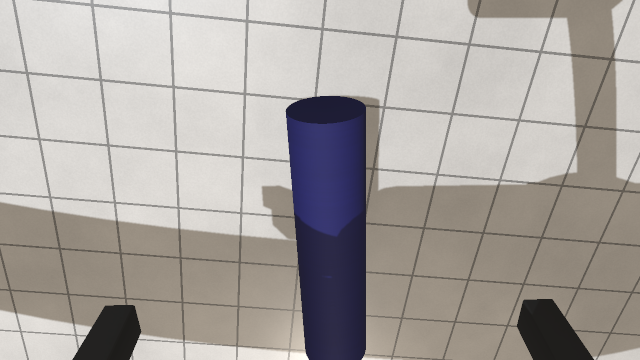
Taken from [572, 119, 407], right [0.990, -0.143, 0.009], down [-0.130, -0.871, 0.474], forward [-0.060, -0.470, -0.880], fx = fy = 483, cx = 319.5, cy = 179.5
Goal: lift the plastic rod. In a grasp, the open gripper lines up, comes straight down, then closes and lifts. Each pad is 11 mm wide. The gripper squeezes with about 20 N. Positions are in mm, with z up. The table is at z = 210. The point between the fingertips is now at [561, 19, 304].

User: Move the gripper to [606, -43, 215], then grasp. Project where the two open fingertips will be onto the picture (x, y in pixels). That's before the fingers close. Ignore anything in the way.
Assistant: [320, 271] and [537, 268]

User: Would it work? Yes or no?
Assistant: No
